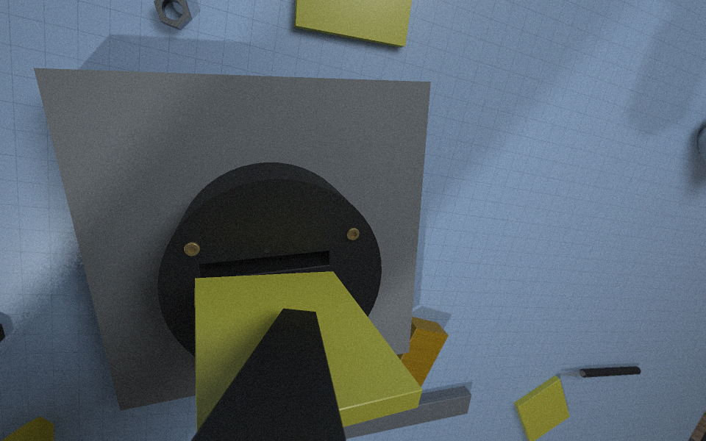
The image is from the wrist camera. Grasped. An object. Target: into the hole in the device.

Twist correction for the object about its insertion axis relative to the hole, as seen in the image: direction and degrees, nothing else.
counterclockwise 8°
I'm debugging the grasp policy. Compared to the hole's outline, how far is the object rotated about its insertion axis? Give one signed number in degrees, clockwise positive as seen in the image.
8°
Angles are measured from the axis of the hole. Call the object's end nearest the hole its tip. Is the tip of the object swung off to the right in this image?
No.
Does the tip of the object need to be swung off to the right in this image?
Yes.
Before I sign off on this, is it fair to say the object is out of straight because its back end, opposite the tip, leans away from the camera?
Yes
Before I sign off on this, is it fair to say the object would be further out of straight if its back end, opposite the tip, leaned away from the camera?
Yes
